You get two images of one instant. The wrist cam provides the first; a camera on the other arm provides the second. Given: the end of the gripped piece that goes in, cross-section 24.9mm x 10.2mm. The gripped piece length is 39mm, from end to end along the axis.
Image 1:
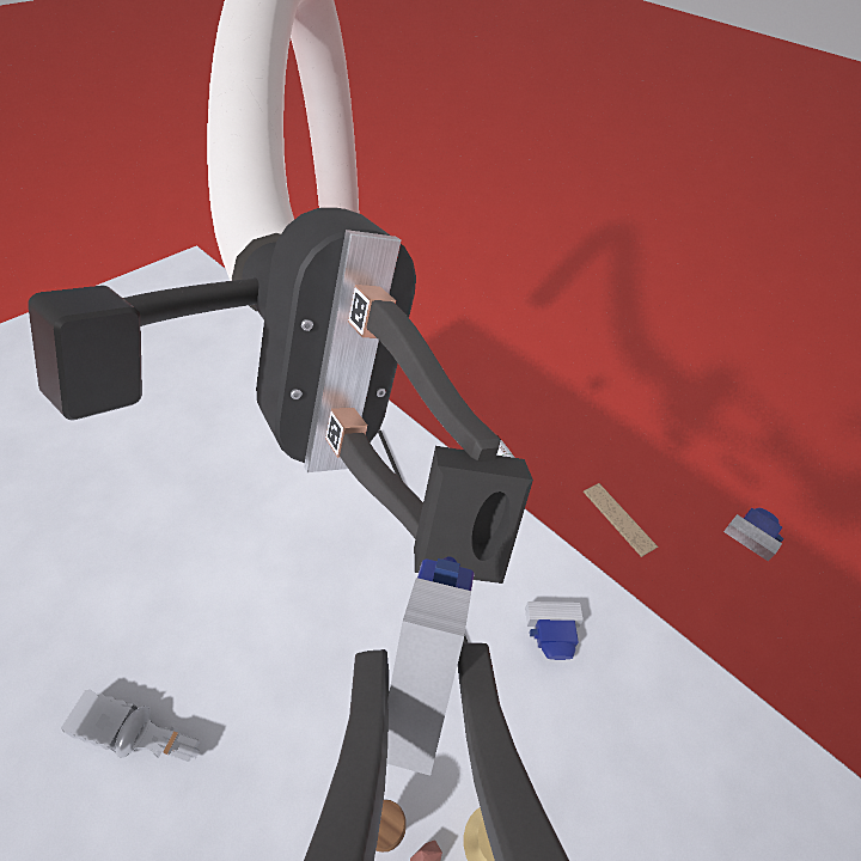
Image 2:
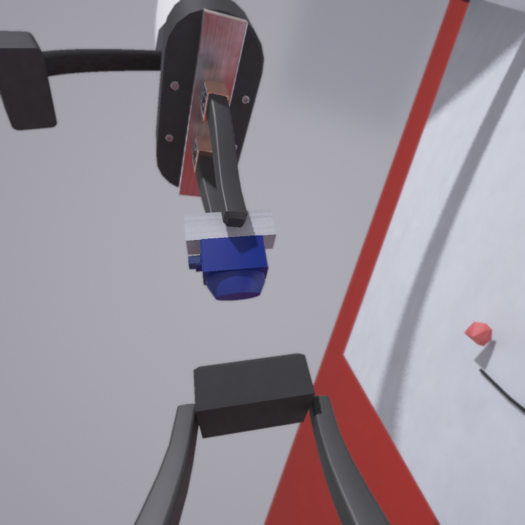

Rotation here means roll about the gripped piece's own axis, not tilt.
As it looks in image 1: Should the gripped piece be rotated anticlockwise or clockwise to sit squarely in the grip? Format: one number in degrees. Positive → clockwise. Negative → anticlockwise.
-13

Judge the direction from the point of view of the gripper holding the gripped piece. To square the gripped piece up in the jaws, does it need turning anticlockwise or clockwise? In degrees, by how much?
Anticlockwise, 13°

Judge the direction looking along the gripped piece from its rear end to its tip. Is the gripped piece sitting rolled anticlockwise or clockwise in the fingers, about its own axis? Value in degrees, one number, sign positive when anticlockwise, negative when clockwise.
-13
